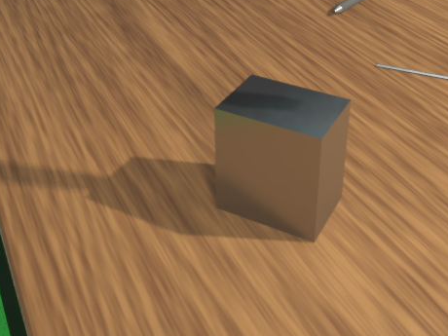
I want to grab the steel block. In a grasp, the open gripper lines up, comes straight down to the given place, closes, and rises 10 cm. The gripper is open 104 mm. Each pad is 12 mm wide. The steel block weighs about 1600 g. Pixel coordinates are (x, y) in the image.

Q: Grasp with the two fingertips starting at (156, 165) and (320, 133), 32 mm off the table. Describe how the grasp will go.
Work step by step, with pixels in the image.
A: Way in: clear.
The fingers overlap it by 39 mm from their tips.
They meet a corner or a slope.
That's too steep for friction to hold.
Answer: It slips out as the fingers close.
